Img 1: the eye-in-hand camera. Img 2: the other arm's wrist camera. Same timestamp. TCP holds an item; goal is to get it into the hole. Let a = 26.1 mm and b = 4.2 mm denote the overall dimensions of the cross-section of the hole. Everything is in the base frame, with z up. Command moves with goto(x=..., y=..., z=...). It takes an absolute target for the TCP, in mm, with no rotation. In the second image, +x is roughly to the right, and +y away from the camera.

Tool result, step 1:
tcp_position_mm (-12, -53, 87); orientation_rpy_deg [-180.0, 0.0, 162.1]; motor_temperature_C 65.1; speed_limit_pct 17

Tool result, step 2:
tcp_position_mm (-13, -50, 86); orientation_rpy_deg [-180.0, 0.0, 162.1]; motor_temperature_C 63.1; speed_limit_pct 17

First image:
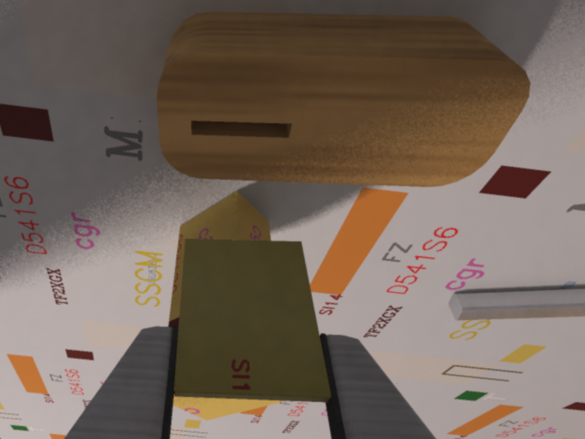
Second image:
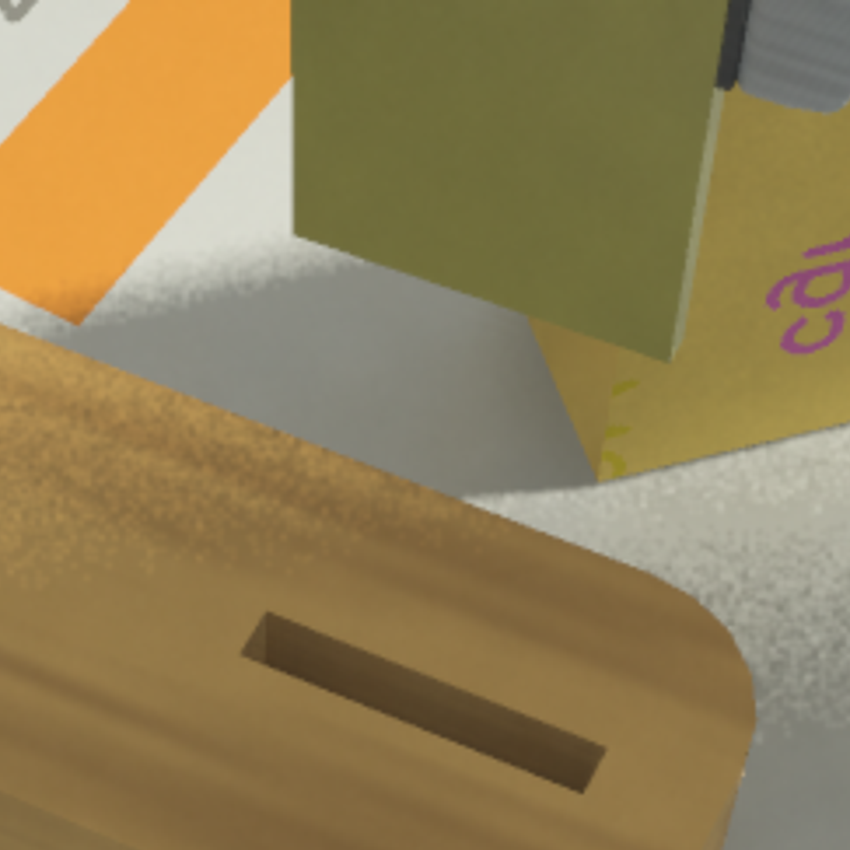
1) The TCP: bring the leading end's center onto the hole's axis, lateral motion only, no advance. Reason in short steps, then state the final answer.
Now at (-13, -50, 86)
Move by (-2, -4, 0)
x: -13 - 2 = -15
y: -50 - 4 = -54
z: 86 + 0 = 86
Final answer: goto(x=-15, y=-54, z=86)
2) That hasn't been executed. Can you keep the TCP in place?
goto(x=-13, y=-50, z=86)
